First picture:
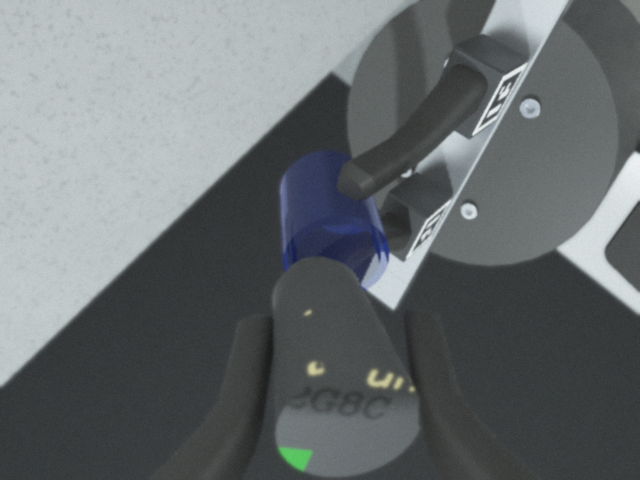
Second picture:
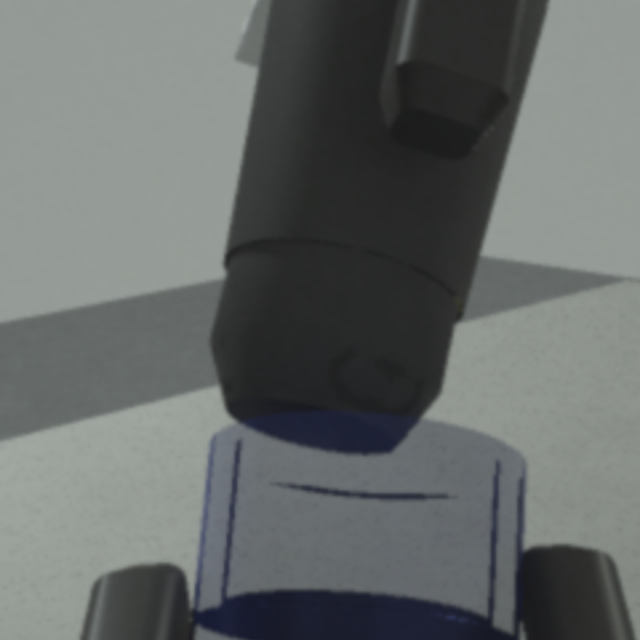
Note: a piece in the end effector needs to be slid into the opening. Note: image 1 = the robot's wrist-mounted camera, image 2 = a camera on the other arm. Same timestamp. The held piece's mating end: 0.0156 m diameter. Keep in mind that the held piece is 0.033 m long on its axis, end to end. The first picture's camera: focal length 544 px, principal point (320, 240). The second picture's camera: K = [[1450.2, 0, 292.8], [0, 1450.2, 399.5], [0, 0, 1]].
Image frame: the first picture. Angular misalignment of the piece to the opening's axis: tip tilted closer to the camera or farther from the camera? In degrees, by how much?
7 degrees farther

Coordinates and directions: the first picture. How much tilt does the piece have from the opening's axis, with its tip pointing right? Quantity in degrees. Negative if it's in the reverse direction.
-5

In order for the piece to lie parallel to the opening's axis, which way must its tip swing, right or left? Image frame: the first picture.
right

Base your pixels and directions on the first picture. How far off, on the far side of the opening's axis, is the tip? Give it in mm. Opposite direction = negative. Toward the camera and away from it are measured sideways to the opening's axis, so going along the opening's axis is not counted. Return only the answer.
2.3

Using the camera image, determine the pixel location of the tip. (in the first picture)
(313, 283)

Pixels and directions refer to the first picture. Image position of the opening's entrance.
(336, 259)

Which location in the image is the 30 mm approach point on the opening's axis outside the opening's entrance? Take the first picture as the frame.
(360, 395)

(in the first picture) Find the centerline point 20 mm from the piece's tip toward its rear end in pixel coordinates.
(332, 357)

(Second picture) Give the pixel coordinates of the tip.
(311, 428)

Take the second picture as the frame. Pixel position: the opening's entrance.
(366, 459)

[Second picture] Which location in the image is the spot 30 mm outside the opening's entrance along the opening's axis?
(395, 35)

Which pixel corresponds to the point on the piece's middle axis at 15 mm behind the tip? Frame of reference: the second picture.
(359, 217)

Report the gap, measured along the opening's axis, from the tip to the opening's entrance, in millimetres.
2.9

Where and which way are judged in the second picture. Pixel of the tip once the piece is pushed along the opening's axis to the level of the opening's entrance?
(307, 471)

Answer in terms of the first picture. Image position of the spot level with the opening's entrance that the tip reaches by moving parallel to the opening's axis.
(312, 273)
